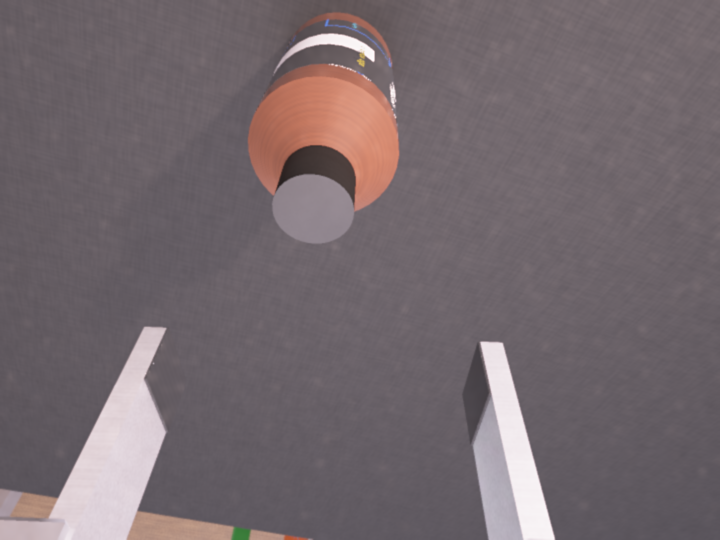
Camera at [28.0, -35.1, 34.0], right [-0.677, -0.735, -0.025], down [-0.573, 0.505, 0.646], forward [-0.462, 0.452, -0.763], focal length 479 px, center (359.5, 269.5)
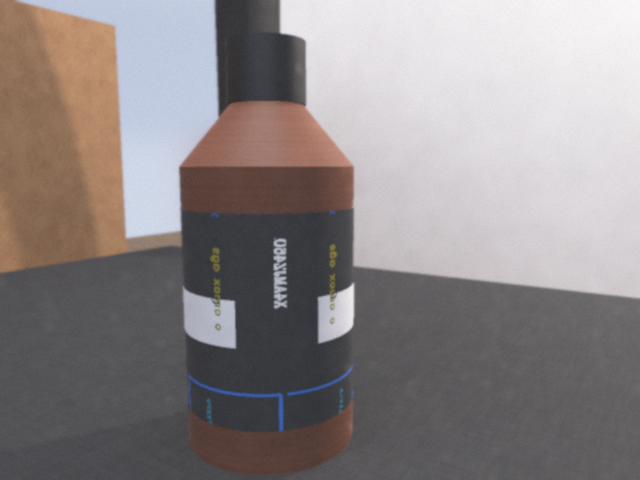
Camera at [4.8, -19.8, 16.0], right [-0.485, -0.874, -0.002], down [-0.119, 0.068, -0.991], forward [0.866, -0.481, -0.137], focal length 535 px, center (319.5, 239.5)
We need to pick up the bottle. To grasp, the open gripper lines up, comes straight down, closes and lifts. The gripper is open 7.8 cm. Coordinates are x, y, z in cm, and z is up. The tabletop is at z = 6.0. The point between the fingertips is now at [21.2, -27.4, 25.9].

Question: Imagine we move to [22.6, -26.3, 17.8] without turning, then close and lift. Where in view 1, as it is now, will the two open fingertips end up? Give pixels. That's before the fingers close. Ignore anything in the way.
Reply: [199, 190] and [397, 199]

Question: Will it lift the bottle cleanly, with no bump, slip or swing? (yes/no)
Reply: yes

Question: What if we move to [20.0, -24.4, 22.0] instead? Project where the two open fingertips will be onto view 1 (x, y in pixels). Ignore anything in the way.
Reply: [194, 324] and [406, 334]

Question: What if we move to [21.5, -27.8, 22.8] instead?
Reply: [211, 269] and [463, 281]

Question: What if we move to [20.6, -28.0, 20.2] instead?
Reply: [253, 233] and [471, 243]

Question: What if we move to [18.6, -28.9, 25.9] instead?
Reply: [290, 379] and [569, 391]

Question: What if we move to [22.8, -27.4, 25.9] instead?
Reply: [126, 326] and [434, 339]

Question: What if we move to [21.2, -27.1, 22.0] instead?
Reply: [209, 269] and [444, 280]

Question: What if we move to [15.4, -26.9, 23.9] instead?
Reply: [326, 397] and [542, 406]
